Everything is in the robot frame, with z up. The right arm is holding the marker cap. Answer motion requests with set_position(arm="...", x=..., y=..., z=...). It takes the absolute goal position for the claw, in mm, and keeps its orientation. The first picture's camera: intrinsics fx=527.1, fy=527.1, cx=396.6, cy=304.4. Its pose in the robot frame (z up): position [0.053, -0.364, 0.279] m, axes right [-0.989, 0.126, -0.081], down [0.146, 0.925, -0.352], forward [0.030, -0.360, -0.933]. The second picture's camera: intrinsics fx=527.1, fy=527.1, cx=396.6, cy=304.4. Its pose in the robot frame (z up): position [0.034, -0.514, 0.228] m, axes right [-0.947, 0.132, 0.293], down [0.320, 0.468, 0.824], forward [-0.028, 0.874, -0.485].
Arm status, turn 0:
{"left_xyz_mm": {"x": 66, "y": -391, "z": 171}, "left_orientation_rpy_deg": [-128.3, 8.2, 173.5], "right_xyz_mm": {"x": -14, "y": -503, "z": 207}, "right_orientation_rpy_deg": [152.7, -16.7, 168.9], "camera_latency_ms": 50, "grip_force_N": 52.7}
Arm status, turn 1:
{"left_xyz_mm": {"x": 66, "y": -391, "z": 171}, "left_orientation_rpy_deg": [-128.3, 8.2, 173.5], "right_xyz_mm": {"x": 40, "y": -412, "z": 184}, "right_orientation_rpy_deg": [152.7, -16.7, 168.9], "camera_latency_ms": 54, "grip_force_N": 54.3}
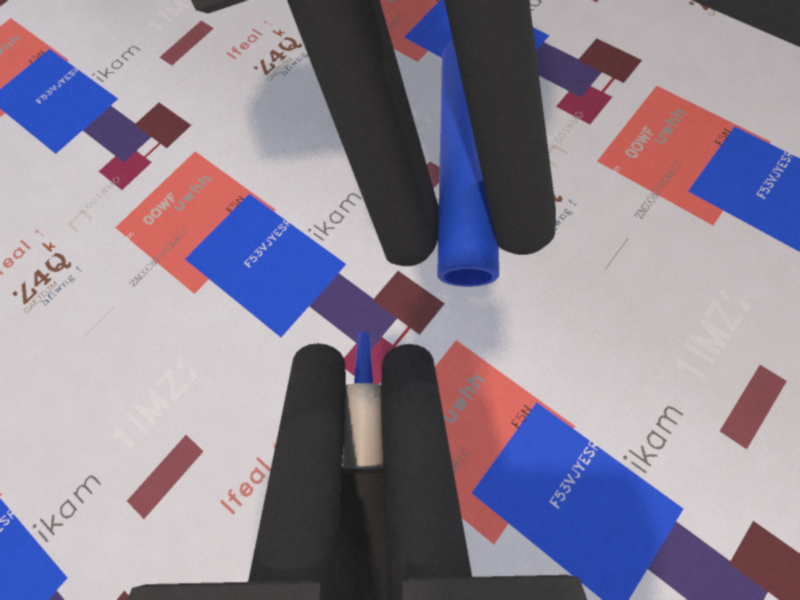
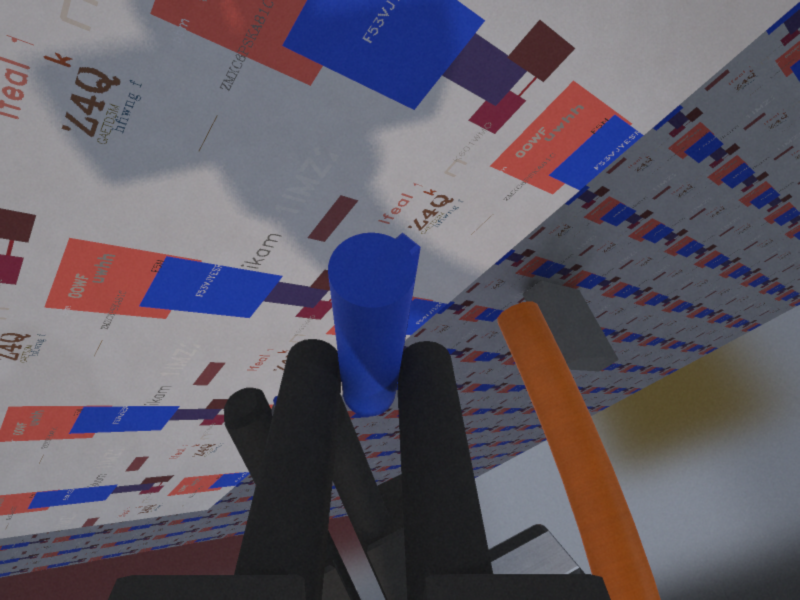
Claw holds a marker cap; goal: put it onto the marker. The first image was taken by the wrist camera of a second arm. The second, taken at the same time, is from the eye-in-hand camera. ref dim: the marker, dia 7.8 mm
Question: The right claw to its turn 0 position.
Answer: set_position(arm="right", x=-14, y=-503, z=207)
